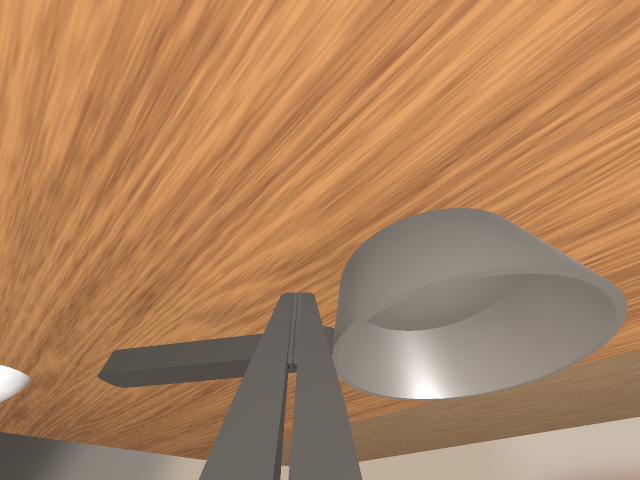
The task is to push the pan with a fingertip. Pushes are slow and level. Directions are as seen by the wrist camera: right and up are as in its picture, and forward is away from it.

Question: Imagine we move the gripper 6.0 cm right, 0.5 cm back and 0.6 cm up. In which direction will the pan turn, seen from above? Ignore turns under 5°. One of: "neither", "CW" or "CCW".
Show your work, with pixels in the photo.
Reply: The push goes from (298, 295) to (418, 285).
In the photo, it goes mostly right.
The center of mass is at (417, 308). Projected to the push's height, it's at (421, 318).
The push's line passes above the center of mass.
Pushing right, above the center of mass, turns it clockwise.
Answer: CW
